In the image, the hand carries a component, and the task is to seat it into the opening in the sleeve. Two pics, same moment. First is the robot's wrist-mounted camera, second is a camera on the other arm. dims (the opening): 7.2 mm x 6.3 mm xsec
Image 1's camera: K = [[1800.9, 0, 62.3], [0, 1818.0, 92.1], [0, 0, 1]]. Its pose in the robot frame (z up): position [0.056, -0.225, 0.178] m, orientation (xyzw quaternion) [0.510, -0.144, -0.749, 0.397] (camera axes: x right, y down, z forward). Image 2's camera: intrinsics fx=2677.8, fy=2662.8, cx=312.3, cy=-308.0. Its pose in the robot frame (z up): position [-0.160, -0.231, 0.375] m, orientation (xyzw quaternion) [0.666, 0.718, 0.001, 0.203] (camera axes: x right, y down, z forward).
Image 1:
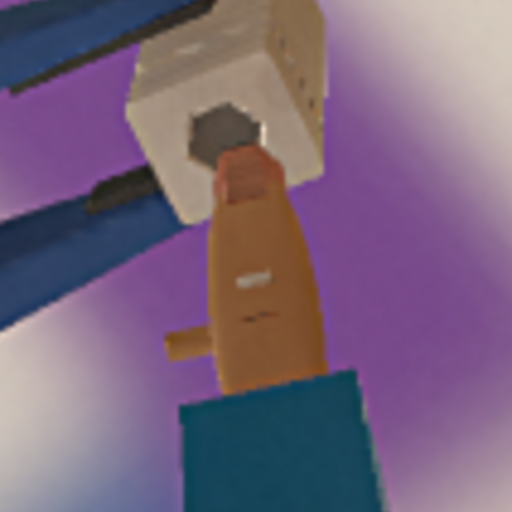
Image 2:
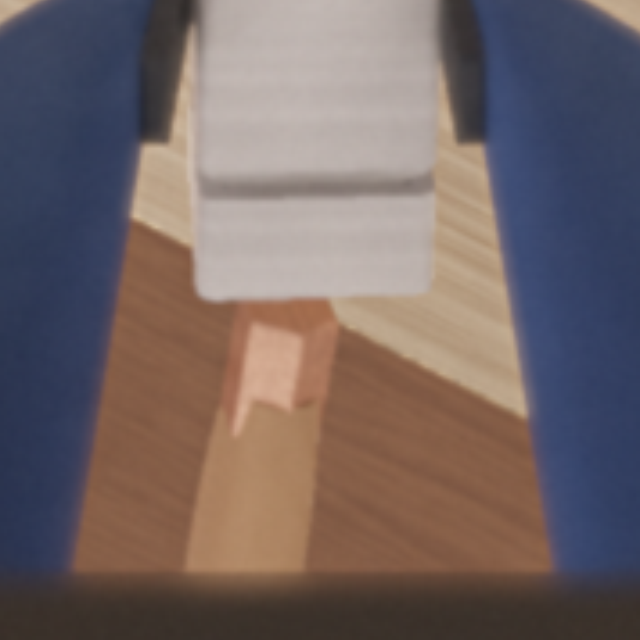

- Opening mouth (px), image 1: (224, 140)
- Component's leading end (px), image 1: (247, 171)
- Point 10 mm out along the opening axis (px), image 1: (217, 193)
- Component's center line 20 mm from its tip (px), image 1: (265, 314)
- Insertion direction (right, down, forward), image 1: [0.13, -0.42, 0.90]
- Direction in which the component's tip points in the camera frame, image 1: [0.02, -0.50, 0.87]
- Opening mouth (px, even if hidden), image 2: (306, 230)
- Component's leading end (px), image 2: (289, 304)
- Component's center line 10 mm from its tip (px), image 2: (265, 440)
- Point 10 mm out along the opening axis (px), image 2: (303, 377)
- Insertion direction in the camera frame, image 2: [0.02, -0.94, -0.33]
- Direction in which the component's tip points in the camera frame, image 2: [0.15, -0.91, -0.38]
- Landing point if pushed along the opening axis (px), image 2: (291, 210)
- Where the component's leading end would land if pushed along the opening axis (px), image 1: (250, 138)
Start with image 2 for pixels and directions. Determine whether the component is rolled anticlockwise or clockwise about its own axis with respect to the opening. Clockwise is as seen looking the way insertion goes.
Clockwise
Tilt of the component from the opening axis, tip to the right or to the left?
Right
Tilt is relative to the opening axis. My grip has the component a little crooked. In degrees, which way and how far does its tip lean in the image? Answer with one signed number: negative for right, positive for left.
-7°
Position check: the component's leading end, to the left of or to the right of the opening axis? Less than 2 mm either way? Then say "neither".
neither
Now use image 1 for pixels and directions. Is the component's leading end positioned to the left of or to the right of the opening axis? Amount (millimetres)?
Right, 2.3 mm
